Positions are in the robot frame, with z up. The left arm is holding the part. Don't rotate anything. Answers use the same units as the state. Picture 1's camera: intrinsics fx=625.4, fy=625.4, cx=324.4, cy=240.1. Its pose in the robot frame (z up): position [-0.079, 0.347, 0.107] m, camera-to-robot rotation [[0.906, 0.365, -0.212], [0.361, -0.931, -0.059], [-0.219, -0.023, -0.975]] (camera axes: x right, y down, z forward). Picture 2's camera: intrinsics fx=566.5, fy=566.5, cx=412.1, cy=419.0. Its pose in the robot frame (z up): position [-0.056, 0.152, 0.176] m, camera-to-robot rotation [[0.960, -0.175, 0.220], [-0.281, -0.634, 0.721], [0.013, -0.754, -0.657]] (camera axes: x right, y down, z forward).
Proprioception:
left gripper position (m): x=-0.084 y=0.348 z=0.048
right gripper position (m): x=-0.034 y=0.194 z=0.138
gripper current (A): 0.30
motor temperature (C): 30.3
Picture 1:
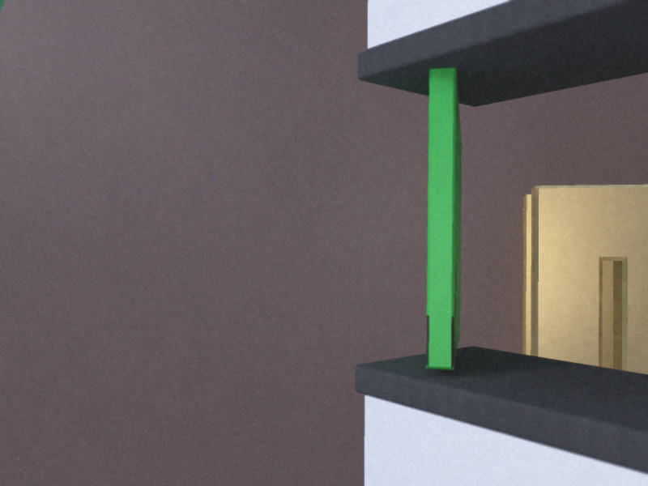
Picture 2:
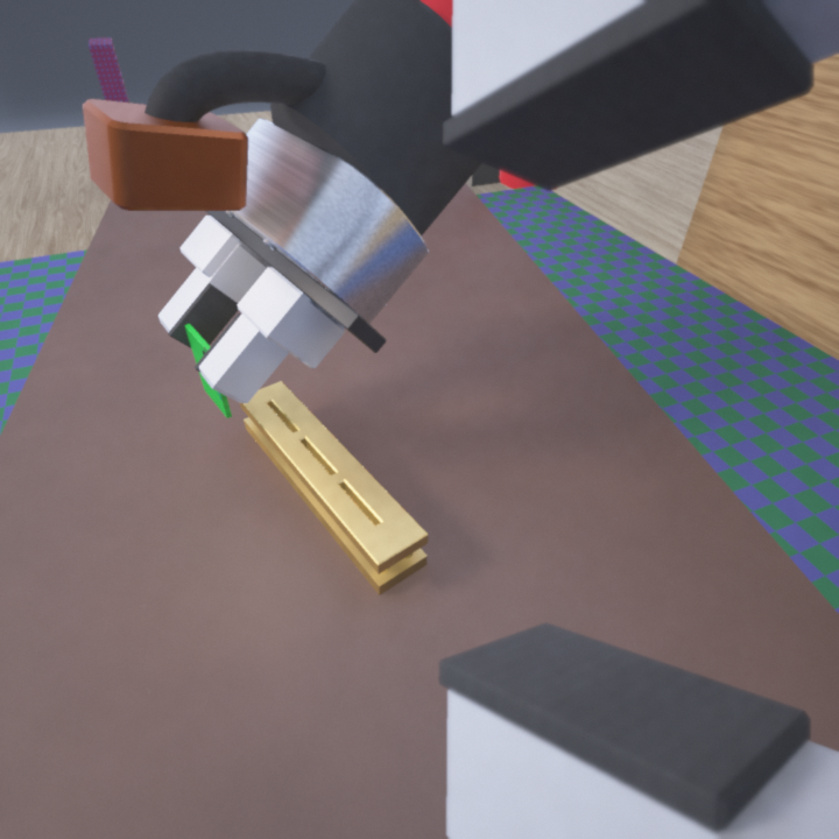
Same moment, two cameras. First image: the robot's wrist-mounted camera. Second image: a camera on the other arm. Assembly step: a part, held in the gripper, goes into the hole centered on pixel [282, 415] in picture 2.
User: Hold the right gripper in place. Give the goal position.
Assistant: x=-0.034 y=0.194 z=0.138
